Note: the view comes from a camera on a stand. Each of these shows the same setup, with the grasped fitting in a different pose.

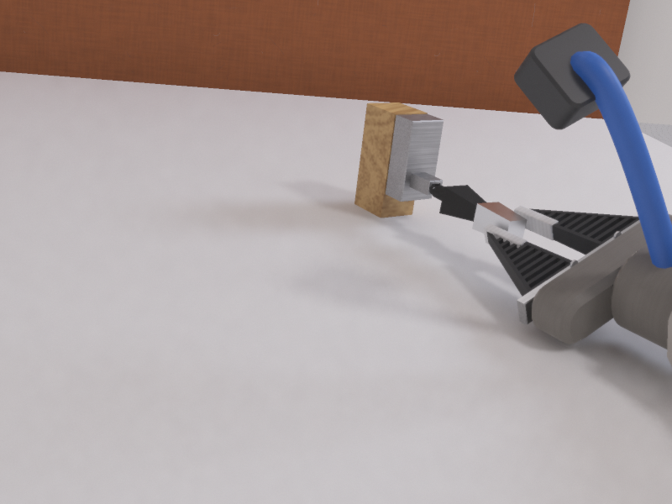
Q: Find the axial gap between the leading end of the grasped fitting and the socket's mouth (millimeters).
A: 0.2 mm

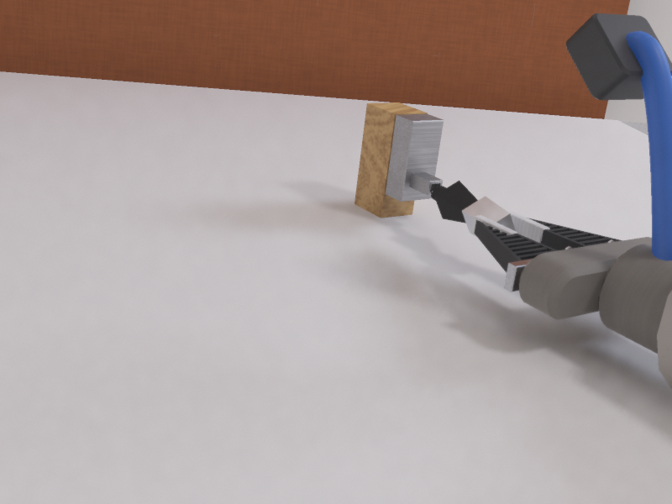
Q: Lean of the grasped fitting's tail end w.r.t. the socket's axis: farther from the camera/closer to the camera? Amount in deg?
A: closer, 9°
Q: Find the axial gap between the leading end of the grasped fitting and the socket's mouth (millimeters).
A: 2.5 mm

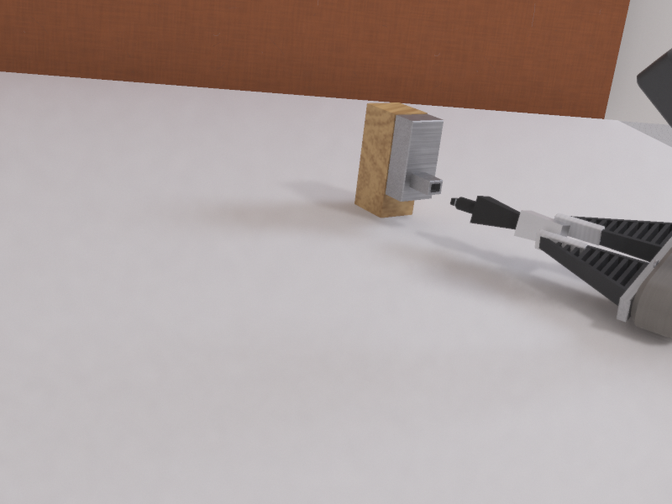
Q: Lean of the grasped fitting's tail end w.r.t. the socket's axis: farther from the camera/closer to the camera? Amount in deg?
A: farther, 19°
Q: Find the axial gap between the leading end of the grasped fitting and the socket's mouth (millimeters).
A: 12.5 mm

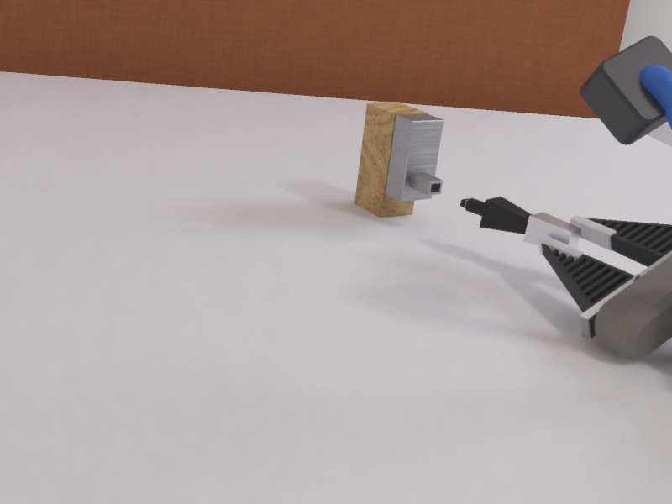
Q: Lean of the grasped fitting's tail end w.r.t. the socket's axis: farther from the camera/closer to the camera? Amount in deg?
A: farther, 16°
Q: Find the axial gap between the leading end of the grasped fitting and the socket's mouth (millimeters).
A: 26.9 mm

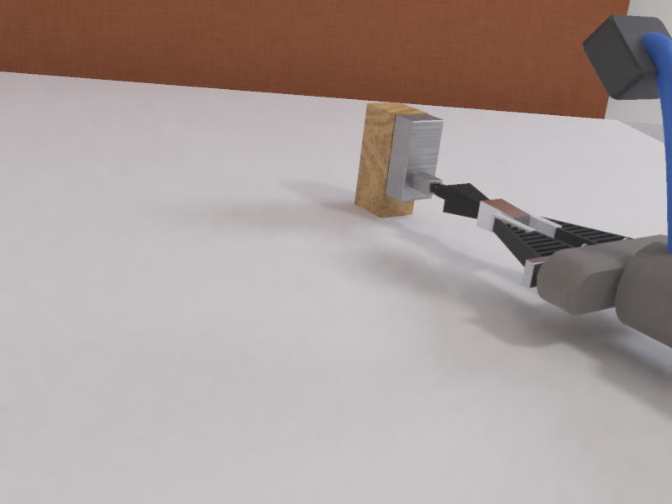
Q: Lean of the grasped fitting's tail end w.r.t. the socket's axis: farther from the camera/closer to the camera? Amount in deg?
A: 0°
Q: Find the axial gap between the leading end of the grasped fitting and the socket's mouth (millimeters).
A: 0.7 mm

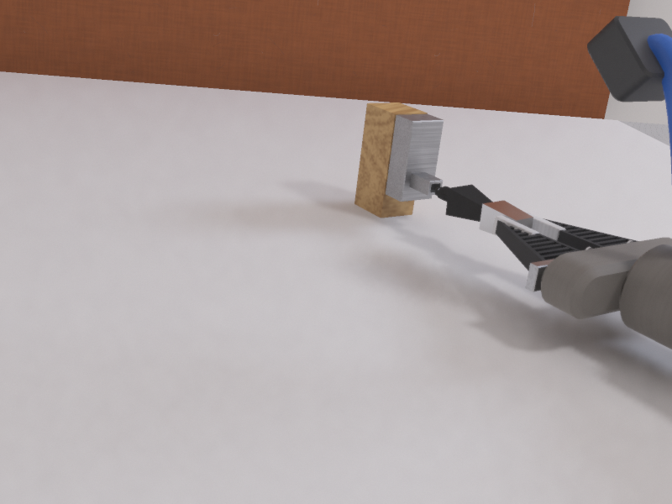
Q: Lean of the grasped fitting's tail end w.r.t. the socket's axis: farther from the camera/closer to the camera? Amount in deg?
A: 0°
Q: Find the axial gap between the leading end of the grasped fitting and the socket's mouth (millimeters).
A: 4.8 mm

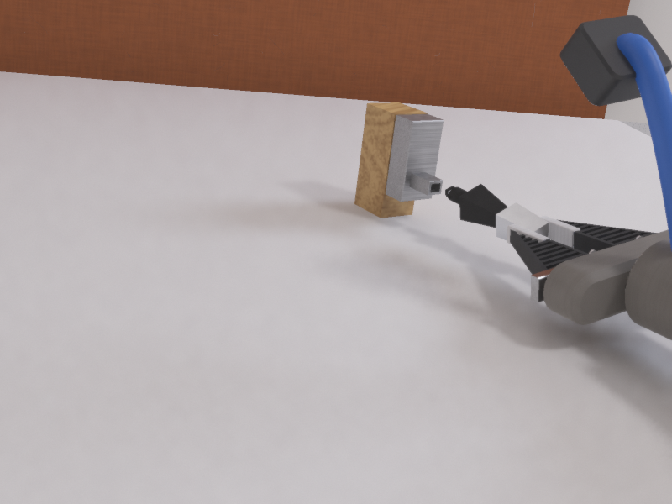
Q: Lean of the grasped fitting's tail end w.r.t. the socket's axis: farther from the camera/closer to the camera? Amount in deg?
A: farther, 6°
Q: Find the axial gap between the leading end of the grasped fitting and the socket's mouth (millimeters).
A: 7.5 mm

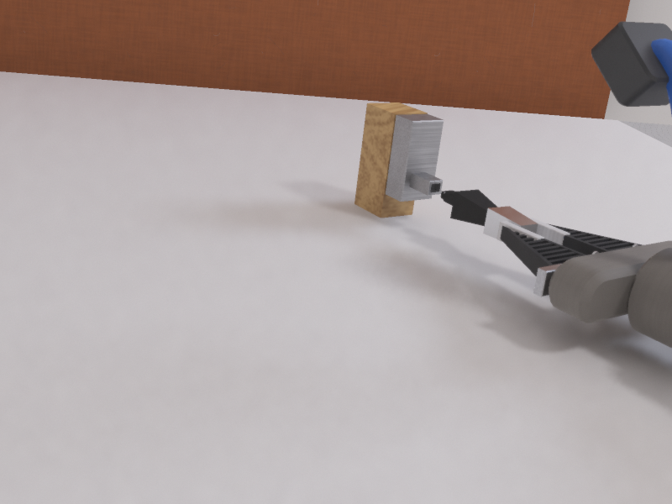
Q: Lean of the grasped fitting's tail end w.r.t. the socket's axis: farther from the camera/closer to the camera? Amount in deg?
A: closer, 1°
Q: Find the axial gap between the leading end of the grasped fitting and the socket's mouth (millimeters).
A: 6.2 mm
